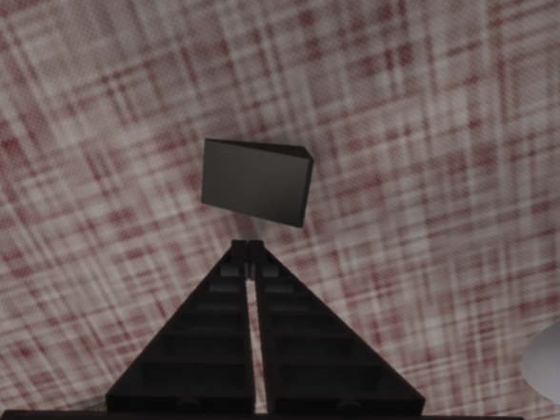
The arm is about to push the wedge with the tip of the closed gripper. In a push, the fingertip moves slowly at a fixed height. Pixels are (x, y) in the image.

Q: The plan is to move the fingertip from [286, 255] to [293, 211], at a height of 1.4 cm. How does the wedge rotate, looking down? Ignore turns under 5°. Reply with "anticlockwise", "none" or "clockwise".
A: anticlockwise
